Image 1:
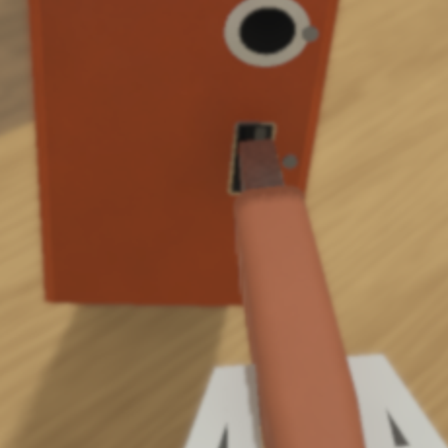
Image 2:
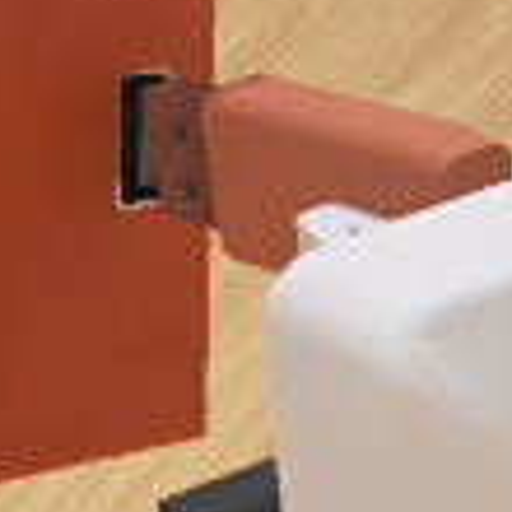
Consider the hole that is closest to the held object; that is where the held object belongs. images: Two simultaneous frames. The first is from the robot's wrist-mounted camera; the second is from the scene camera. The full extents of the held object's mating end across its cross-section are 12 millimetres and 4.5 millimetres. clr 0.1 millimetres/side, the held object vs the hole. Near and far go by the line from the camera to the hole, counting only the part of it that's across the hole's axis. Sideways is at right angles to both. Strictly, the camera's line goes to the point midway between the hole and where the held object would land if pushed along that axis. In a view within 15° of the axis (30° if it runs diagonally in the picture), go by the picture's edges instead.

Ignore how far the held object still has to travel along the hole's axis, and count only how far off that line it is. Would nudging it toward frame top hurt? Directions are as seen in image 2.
Yes
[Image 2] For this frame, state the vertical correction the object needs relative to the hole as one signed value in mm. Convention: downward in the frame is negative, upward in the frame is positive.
-1 mm
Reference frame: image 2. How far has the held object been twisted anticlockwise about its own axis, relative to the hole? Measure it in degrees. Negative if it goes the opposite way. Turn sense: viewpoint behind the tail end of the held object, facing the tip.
8
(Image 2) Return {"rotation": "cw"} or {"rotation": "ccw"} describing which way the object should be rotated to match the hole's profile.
{"rotation": "cw"}
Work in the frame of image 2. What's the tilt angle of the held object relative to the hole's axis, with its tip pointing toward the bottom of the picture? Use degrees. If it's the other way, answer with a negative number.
6
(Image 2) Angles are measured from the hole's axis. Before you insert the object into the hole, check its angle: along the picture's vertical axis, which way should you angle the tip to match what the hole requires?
Up
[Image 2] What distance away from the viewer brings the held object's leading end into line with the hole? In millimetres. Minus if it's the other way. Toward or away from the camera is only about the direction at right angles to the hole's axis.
0
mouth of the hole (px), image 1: (251, 159)
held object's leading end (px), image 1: (258, 177)
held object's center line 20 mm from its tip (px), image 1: (280, 287)
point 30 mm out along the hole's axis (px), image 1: (270, 347)
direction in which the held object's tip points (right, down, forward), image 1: [-0.10, -0.49, 0.87]
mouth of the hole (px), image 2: (143, 138)
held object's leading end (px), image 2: (171, 144)
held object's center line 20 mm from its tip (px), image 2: (297, 180)
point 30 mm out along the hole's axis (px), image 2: (322, 228)
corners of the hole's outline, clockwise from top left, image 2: (121, 77), (166, 70), (164, 198), (119, 206)
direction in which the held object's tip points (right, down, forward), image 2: [-0.63, -0.09, 0.77]
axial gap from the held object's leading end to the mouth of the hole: 4 mm
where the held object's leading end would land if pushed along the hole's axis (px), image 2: (148, 133)
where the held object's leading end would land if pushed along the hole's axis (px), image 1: (255, 157)
